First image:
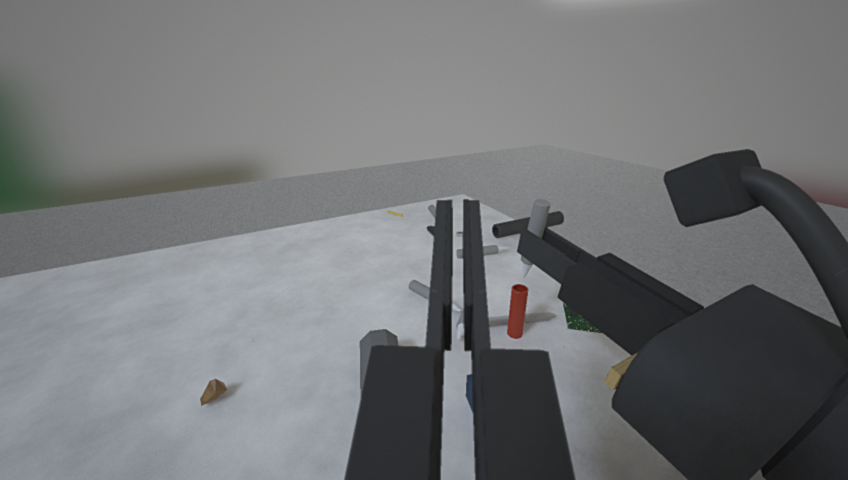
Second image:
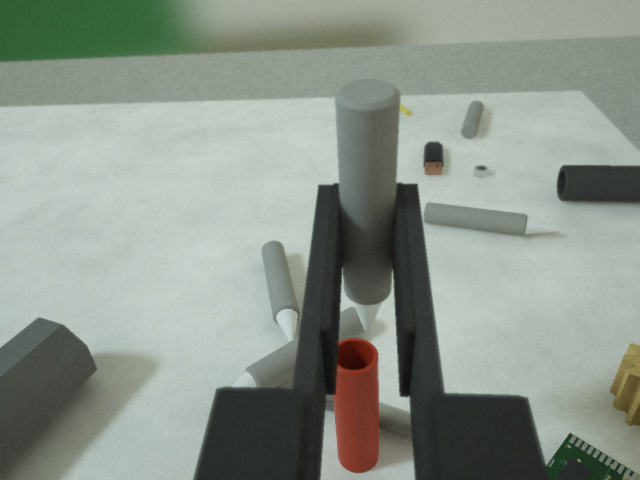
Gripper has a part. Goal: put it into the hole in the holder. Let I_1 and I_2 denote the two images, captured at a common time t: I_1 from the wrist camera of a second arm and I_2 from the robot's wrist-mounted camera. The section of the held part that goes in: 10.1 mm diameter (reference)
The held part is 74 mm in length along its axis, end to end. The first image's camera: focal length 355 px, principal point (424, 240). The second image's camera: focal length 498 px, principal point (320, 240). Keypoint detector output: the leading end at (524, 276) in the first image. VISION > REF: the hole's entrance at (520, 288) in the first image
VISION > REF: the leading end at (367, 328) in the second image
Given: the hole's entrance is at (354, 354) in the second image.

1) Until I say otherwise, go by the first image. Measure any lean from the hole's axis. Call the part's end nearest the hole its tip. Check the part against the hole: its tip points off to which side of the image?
Left
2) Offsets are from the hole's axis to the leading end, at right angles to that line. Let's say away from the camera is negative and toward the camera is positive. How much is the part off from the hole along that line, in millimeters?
-4 mm
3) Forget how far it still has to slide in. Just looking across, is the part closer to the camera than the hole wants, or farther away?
farther away
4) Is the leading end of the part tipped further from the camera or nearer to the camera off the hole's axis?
further
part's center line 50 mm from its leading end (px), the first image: (536, 228)
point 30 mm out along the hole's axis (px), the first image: (523, 258)
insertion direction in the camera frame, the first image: [0.02, 0.90, 0.43]
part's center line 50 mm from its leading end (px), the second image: (367, 189)
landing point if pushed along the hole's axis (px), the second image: (367, 353)
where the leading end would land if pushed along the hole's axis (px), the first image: (522, 286)
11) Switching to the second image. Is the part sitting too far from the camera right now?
Yes
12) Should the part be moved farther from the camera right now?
No
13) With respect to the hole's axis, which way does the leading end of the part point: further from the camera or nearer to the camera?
further
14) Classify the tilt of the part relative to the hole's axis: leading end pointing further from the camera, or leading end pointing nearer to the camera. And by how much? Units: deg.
further, 7°
